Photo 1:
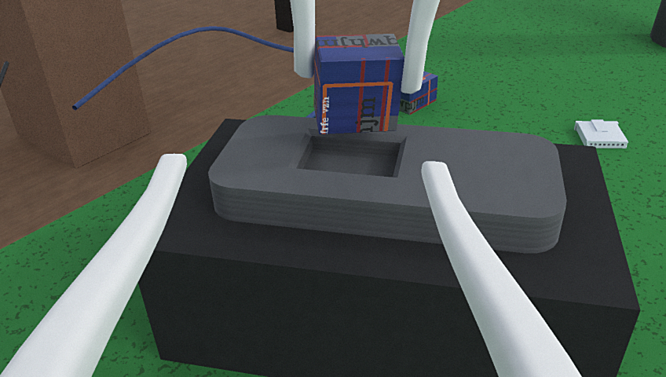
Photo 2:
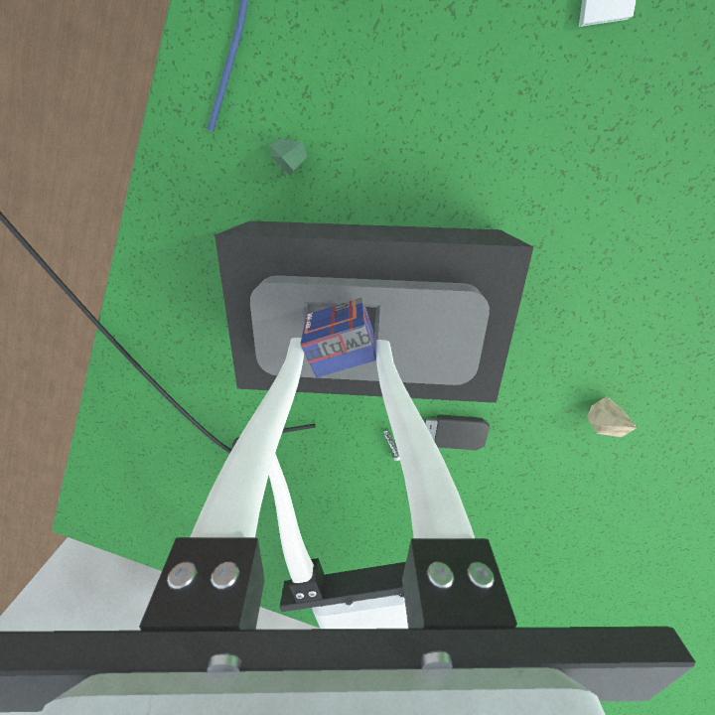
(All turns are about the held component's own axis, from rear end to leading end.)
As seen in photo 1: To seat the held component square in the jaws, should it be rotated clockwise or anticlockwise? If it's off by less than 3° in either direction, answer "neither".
Clockwise
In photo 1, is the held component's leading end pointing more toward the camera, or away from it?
Away
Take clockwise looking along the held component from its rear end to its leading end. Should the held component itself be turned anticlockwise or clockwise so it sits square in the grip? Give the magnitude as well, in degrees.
Clockwise, 21°
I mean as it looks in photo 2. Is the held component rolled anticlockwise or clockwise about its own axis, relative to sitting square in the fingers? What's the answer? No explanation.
Anticlockwise
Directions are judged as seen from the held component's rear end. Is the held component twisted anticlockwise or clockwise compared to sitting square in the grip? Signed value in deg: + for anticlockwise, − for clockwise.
+21
